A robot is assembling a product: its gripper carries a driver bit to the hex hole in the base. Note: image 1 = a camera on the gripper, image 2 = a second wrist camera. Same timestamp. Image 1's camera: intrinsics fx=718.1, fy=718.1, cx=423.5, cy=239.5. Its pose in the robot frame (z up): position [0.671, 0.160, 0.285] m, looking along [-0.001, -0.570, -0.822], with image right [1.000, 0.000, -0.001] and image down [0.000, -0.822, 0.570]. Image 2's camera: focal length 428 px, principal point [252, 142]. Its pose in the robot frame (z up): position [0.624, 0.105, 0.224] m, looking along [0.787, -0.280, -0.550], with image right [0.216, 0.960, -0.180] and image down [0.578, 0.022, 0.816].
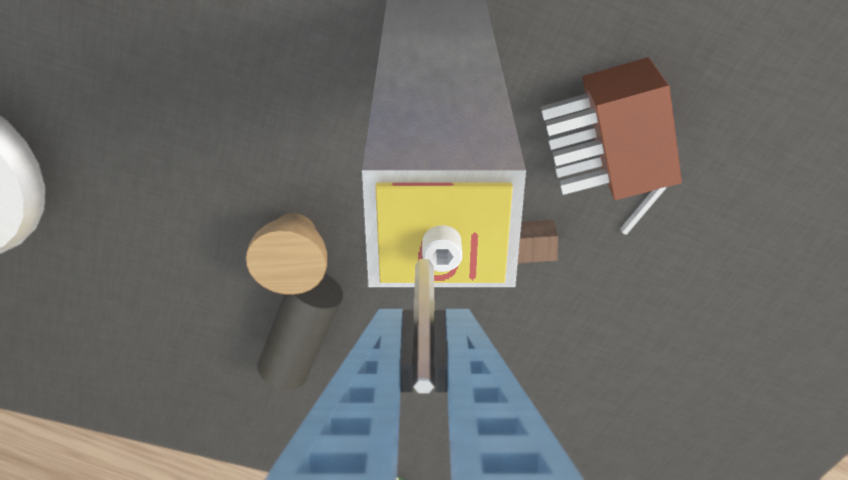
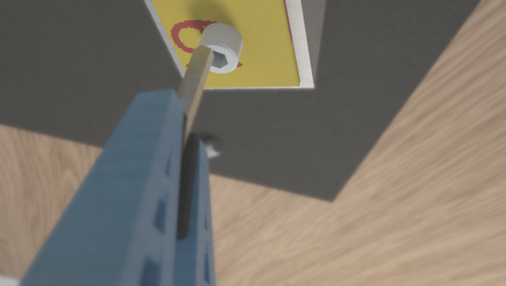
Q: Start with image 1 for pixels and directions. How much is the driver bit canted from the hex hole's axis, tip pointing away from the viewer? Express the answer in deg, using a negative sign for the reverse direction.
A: 0

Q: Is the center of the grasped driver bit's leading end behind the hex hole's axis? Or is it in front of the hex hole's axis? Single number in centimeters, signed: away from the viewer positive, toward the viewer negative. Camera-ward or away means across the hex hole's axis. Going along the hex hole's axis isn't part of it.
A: 0.06

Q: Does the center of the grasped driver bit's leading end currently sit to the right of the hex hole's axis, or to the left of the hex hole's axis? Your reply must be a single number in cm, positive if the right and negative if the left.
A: -0.36

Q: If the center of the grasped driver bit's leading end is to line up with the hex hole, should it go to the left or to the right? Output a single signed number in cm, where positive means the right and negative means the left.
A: 0.36

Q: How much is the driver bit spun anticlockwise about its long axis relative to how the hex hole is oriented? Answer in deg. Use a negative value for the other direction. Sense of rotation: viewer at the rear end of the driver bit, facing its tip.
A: 0
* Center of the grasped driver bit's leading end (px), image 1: [424, 264]
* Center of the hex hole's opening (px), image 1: [442, 257]
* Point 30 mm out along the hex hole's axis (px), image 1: [446, 365]
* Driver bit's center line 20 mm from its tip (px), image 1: [424, 334]
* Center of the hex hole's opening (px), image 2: [216, 59]
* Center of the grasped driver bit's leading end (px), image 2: [204, 51]
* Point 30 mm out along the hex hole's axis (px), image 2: [168, 208]
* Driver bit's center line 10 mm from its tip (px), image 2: [189, 95]
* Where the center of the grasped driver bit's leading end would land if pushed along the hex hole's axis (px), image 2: [206, 45]
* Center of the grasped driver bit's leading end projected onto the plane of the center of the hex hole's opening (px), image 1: [424, 259]
